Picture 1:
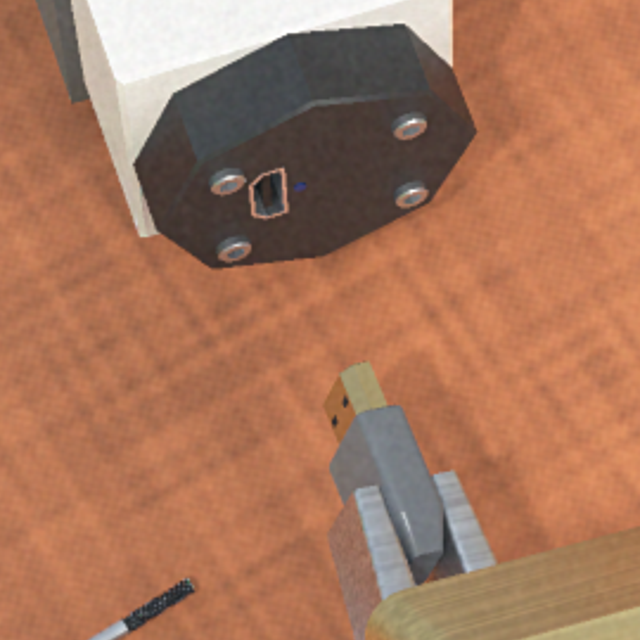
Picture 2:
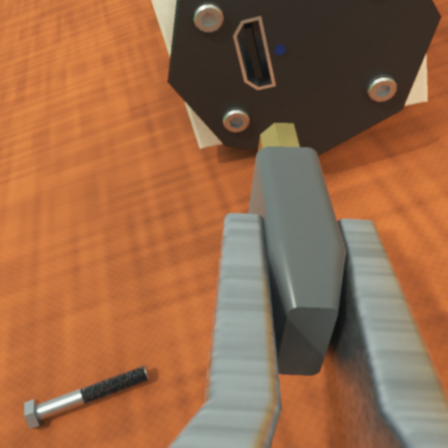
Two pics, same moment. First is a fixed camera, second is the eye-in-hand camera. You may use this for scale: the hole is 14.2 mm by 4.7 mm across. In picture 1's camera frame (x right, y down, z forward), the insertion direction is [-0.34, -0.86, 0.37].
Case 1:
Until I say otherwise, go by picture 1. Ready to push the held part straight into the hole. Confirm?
Not yet. Turn the held part 18° anticlockwise, as seen from its tail end. Move the held part 1 mm to the left. Then slide it straight in.

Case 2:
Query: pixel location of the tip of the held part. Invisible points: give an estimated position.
(343, 385)

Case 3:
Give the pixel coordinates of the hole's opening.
(268, 195)

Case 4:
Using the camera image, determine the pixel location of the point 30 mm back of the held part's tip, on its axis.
(412, 553)

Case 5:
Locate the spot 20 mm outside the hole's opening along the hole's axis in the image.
(308, 303)

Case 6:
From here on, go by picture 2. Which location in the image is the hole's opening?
(253, 55)

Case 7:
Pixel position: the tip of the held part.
(271, 161)

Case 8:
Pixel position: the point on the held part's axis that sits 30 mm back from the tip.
(300, 321)

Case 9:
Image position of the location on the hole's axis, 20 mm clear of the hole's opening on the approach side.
(260, 109)

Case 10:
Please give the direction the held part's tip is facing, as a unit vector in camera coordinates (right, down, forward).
[0.03, -0.62, 0.79]

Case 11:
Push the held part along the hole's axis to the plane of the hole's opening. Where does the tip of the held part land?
(257, 55)

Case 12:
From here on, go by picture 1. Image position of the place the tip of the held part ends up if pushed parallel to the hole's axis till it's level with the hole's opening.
(272, 194)
